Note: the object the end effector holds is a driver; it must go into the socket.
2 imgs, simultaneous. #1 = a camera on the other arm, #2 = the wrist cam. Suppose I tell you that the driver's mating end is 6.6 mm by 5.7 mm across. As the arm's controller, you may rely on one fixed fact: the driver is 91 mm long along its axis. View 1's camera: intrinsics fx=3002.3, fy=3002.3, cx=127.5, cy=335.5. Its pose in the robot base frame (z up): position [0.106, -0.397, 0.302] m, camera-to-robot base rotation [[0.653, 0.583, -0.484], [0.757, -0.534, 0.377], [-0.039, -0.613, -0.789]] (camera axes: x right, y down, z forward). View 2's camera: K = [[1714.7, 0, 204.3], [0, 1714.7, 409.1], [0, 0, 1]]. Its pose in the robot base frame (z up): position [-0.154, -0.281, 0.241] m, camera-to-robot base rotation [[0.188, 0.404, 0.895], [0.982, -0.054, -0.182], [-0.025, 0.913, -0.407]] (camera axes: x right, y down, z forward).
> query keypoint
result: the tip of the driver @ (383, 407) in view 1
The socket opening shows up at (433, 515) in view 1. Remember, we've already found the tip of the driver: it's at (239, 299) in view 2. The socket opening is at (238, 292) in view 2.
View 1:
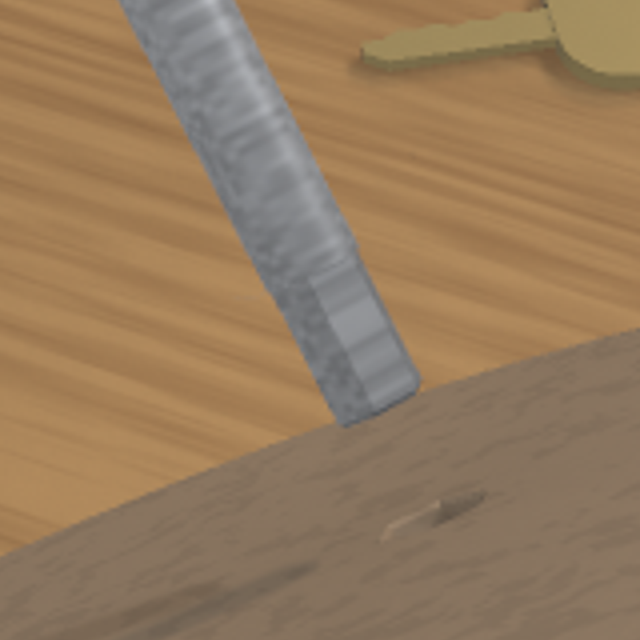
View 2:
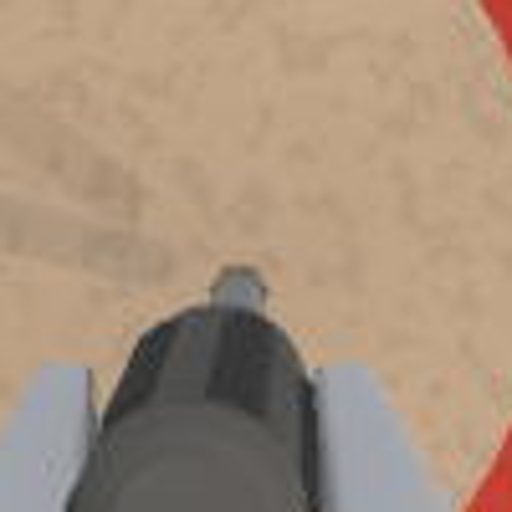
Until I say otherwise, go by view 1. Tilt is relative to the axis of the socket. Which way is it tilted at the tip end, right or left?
right
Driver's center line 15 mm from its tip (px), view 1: (278, 201)
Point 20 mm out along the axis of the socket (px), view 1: (315, 231)
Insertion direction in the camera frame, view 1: [0.39, 0.92, 0.10]
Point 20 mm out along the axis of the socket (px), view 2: (241, 333)
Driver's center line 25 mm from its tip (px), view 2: (230, 340)
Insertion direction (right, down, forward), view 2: [0.00, -0.29, 0.96]
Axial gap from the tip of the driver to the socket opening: 7.6 mm
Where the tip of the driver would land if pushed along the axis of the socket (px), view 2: (238, 284)
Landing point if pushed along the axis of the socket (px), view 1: (427, 514)
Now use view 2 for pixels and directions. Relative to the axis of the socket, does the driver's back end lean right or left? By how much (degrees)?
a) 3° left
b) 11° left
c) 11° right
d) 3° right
a
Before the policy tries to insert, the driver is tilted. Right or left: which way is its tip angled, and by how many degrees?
Right, 3 degrees
